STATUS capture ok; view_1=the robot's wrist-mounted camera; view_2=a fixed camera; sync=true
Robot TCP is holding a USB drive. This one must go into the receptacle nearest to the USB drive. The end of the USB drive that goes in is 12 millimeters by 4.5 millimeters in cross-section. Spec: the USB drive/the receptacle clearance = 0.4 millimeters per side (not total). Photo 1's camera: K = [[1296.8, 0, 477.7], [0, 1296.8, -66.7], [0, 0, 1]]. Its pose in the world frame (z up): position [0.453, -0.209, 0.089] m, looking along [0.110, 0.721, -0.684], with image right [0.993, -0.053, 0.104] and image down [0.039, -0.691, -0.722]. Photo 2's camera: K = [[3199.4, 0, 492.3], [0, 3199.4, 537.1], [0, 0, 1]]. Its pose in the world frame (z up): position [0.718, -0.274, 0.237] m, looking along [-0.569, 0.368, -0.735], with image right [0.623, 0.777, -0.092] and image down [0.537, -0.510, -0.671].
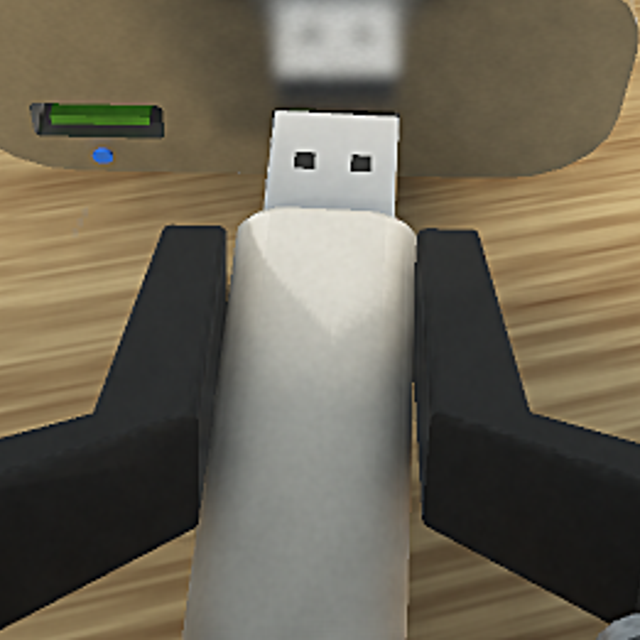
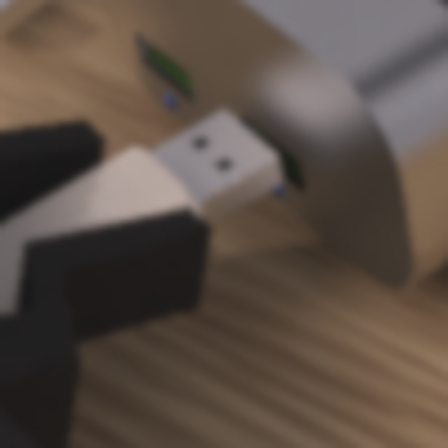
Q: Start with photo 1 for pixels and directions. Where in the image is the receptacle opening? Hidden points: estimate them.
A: (335,126)
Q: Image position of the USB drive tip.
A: (336,125)
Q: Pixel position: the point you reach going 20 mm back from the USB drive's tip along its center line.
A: (321,314)
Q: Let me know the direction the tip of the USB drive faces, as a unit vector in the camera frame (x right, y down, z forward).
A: [-0.01, -0.72, 0.69]
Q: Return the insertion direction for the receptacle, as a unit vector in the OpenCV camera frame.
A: [-0.05, -0.69, 0.72]
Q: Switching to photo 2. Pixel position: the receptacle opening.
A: (272,154)
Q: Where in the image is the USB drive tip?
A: (254,144)
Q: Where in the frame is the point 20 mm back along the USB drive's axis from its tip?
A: (117,226)
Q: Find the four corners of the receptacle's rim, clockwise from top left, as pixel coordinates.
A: (239,114), (300,163), (306,195), (245,146)
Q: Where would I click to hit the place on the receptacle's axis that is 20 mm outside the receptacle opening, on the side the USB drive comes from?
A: (138,232)
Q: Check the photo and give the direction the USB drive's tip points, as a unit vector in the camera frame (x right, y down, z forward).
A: [0.79, -0.52, 0.31]
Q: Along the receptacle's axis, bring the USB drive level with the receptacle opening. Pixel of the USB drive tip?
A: (269,136)
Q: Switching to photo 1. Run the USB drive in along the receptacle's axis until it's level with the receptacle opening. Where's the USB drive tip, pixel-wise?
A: (337,107)
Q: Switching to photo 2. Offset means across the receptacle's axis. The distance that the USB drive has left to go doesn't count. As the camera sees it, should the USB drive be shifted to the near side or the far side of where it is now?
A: the far side
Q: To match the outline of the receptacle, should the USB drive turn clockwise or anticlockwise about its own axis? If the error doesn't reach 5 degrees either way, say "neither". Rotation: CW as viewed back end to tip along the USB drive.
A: neither
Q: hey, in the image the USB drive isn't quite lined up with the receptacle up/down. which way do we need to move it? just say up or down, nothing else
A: down
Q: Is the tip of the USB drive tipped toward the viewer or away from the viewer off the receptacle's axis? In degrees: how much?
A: 4 degrees toward
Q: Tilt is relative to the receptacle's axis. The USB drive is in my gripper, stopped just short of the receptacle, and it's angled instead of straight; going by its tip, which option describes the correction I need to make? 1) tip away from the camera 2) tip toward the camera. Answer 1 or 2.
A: 1
